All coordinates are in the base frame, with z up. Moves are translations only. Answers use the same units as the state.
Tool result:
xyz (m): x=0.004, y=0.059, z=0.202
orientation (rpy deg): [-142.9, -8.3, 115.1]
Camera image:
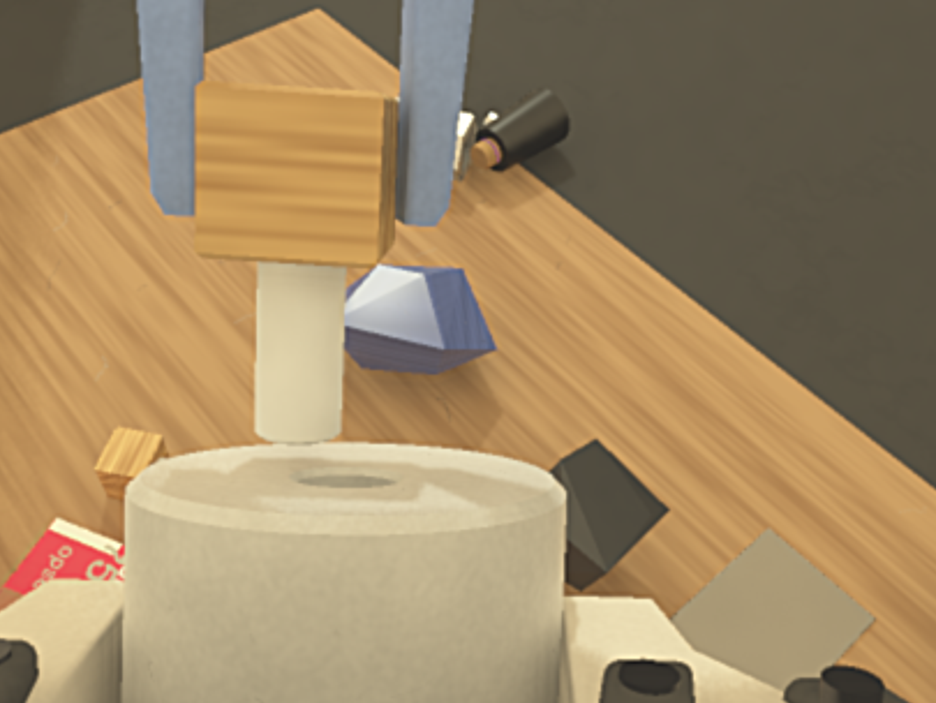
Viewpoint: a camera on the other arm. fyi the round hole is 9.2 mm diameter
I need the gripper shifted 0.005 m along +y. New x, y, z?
x=0.004, y=0.064, z=0.202

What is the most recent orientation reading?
[-142.9, -8.3, 115.1]
